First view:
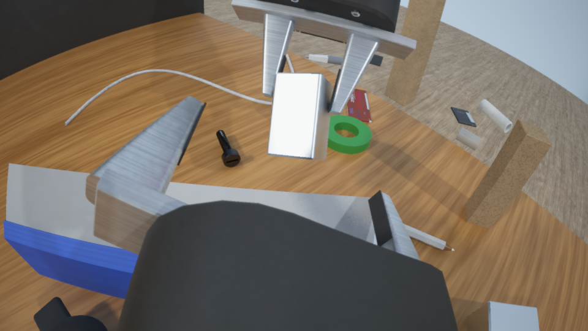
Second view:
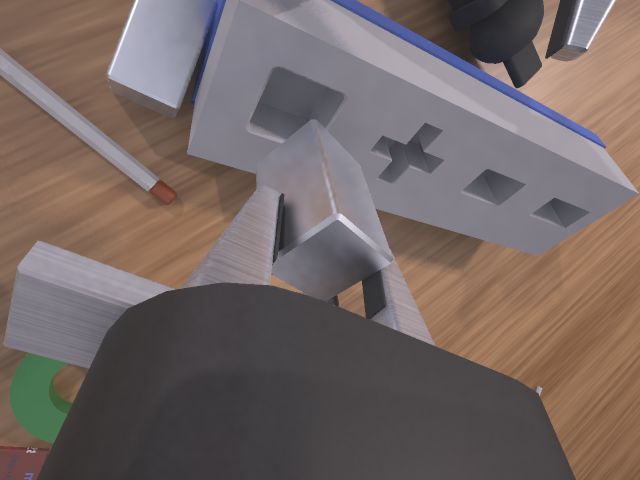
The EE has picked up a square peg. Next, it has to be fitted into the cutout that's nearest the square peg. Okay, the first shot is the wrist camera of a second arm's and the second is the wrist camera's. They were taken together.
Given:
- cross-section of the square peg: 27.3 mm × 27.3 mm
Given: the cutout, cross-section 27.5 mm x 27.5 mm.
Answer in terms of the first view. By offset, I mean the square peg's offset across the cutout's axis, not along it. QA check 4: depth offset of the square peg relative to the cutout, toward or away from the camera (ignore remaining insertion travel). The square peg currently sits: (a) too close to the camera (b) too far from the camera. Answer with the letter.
b
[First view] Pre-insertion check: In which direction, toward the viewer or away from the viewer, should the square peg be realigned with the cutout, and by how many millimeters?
Toward the viewer, 4.6 mm
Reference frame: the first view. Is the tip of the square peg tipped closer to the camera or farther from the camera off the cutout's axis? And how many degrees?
7 deg farther
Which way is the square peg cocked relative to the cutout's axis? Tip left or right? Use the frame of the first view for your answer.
Left
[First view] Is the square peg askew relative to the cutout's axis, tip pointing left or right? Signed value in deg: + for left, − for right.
+2
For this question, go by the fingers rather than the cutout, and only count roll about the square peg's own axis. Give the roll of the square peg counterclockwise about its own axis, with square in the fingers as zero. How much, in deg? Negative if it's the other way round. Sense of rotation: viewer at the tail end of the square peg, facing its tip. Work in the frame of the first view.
-18
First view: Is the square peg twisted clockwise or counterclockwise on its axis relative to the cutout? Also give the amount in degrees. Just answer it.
24 deg clockwise
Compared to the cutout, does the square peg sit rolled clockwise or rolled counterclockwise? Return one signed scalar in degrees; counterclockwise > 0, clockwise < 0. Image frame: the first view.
-24
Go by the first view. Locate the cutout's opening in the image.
(306, 193)
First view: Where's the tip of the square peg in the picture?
(297, 157)
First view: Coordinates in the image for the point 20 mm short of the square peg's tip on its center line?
(300, 122)
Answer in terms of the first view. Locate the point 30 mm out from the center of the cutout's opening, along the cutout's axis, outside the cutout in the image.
(310, 139)
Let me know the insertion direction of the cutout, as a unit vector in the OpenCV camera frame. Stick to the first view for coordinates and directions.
[-0.07, 0.99, -0.09]
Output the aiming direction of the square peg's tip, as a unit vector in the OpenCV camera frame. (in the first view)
[-0.10, 0.99, 0.04]
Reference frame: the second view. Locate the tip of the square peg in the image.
(308, 165)
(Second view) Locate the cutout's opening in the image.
(295, 113)
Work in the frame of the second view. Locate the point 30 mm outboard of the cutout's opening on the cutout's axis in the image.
(301, 171)
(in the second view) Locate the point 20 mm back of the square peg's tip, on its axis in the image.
(316, 202)
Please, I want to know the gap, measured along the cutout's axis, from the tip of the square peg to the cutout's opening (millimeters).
19.6
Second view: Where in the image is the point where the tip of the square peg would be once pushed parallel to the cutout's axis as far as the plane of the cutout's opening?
(304, 129)
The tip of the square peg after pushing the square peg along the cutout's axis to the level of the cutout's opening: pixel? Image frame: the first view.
(294, 192)
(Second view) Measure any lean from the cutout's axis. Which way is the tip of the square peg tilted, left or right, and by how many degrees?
Left, 3 degrees
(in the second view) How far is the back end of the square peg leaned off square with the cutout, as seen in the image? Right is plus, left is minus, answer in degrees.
3°
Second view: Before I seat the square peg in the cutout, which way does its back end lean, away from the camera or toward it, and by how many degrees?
Toward the camera, by 7 degrees.
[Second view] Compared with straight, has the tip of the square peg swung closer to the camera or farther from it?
farther
